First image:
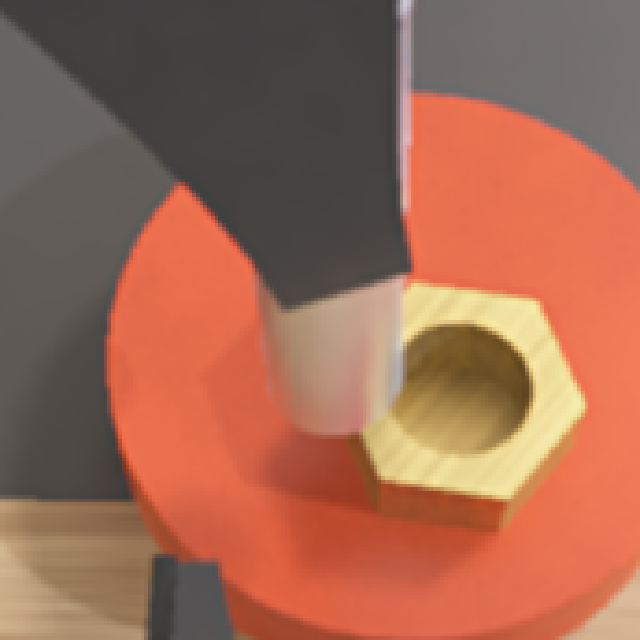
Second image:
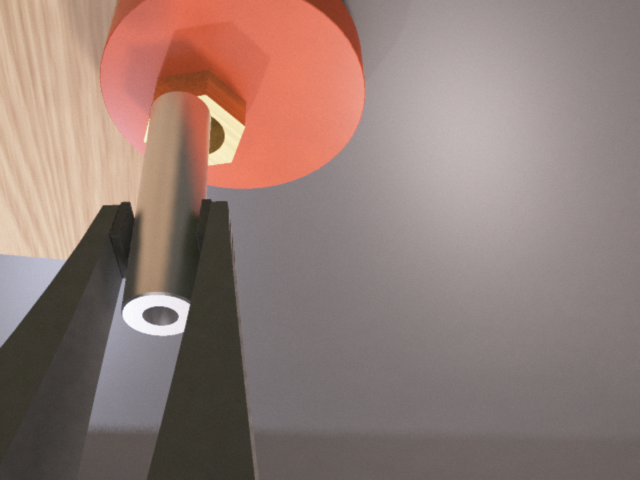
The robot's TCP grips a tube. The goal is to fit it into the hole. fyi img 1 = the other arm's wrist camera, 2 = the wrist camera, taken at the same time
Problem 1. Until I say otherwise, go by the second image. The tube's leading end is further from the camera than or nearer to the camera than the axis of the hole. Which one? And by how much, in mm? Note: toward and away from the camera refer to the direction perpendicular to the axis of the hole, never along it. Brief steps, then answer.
The second image: tip at (181, 115), hole at (194, 134)
The first image: tip at (333, 374), hole at (459, 388)
Let g be the gap along the axis, d the offset away from the second image's camera, and s the offset to the right in the second image
s ≈ -4.8 mm
In the second image it looks -4.9 mm out along the axis: 0.69 g + 0.73 d + 0.01 s = -4.9
In the first image it looks -16.7 mm across the axis (right is positive): 0.99 d - 0.13 s = -16.7
Solving: g = 11.5 mm, d = -17.5 mm
Answer: 17.5 mm nearer
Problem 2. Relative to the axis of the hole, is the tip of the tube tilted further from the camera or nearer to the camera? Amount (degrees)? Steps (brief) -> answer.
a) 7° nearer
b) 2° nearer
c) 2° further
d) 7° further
Tip at (181, 115)
50 mm back along its center line: (167, 242)
If it were straight, that would be at (161, 246)
The difference has a component of 4.3 px nearer to the camera
At about 2.37 px/mm, that's 4.3 / 2.37 = 1.8 mm
Its rear end leans asin(1.8 / 50) = 2° that way, so its tip points further from the camera
Answer: c
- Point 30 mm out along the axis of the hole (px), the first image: (480, 274)
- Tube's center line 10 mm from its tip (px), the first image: (331, 334)
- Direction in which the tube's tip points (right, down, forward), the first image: [0.03, 0.34, 0.94]
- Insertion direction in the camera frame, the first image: [-0.01, 0.31, 0.95]
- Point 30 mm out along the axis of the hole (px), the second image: (185, 201)
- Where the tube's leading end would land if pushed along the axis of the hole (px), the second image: (184, 91)
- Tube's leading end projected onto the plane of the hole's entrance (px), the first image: (332, 413)
